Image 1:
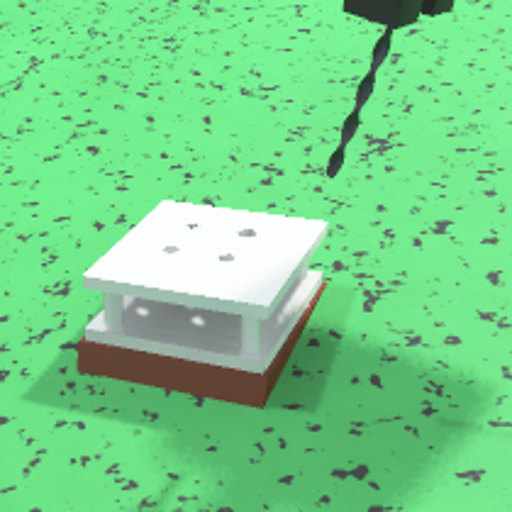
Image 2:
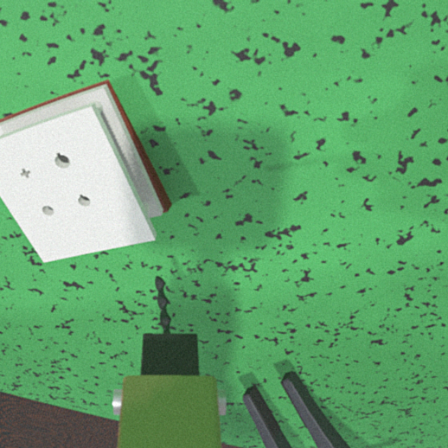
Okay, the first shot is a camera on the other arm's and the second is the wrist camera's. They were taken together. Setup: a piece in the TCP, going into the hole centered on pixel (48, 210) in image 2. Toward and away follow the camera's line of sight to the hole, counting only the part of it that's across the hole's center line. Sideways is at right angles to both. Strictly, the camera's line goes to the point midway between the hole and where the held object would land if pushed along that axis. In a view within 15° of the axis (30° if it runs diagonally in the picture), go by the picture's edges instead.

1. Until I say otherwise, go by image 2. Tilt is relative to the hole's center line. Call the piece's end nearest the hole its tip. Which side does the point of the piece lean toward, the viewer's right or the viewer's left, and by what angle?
The viewer's left, 11°
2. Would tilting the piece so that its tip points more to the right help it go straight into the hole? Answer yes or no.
yes
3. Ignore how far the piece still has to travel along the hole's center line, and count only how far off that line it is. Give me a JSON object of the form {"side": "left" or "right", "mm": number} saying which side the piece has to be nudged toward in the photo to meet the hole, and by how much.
{"side": "left", "mm": 41.6}
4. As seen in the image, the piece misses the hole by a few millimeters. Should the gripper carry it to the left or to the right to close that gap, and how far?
To the left, 41.6 mm
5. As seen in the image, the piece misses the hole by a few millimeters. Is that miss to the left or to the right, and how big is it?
To the right, 41.6 mm
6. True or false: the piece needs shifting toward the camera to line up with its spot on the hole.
False
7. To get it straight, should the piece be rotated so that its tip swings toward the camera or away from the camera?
Toward the camera
